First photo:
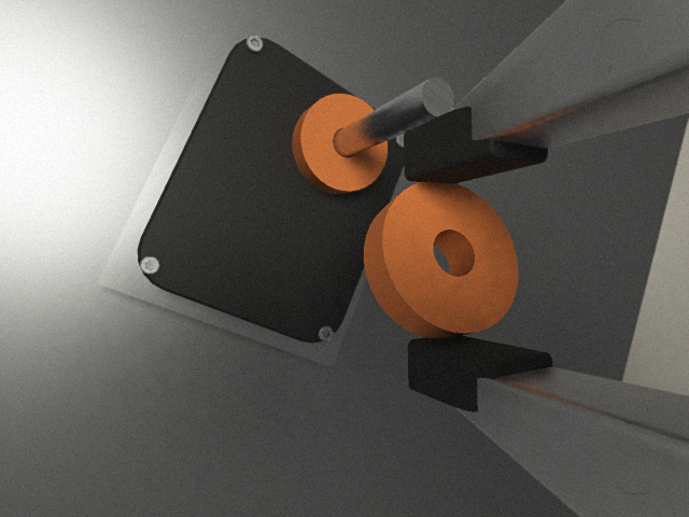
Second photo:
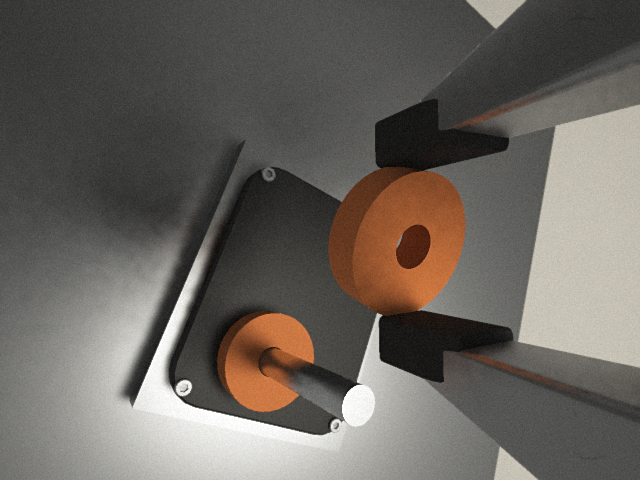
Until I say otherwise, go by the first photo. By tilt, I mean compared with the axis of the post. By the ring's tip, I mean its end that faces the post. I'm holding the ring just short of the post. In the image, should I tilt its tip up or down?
Up
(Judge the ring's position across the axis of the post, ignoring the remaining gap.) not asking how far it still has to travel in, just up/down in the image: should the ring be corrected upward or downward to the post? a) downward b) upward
b
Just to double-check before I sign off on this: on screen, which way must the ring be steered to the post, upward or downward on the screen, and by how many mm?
Upward, 35.8 mm
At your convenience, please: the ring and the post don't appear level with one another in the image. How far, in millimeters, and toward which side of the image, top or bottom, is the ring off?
Toward the bottom, 35.8 mm
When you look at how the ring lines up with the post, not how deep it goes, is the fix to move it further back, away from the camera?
Yes
